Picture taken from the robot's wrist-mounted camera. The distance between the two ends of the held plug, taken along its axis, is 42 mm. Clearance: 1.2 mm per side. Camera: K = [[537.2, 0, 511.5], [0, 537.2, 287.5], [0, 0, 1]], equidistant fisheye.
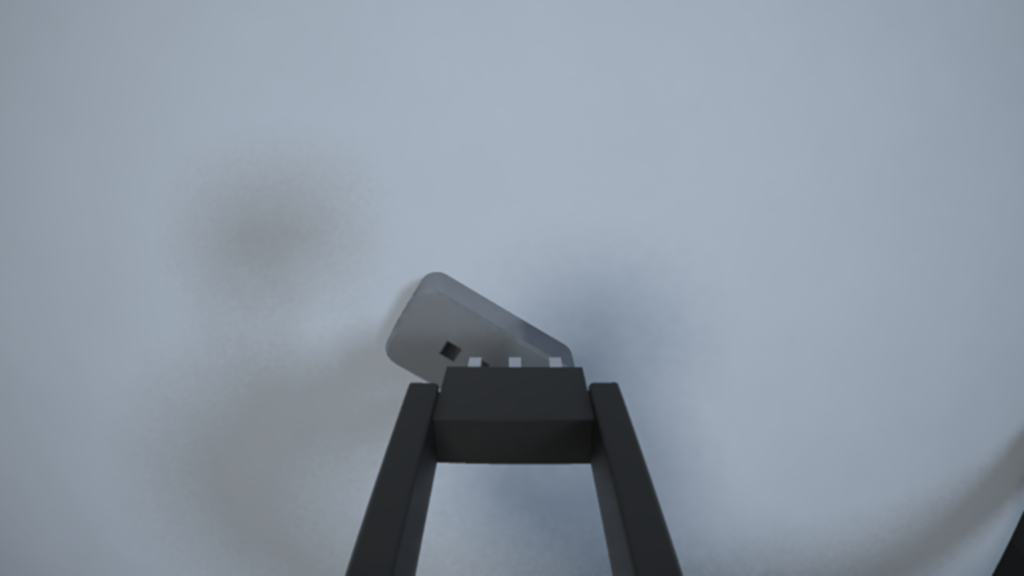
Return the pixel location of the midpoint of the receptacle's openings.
x=478, y=368
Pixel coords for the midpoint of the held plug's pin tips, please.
x=515, y=362
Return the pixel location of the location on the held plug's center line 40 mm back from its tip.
x=513, y=437
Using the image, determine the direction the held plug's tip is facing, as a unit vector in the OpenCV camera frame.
[0.02, -0.32, 0.95]
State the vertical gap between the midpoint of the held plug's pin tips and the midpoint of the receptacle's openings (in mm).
32.6 mm
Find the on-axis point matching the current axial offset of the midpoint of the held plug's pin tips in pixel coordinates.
x=472, y=415
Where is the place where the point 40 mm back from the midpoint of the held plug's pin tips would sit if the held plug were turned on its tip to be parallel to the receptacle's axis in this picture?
x=515, y=439
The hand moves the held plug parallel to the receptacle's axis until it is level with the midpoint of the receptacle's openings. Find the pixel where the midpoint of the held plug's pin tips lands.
x=514, y=321
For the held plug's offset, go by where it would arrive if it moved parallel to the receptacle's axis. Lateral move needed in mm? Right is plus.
-12.2 mm
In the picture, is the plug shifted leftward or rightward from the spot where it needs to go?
It's shifted rightward.
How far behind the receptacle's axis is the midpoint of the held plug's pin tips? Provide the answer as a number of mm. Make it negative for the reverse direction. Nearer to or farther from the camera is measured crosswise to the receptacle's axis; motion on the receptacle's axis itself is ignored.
-20.0
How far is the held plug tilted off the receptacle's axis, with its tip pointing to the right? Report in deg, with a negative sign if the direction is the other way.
1
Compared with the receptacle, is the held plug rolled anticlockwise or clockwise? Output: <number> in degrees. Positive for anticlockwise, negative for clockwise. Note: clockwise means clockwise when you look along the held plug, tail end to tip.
33
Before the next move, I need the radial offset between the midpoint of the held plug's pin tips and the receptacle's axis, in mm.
23.4 mm
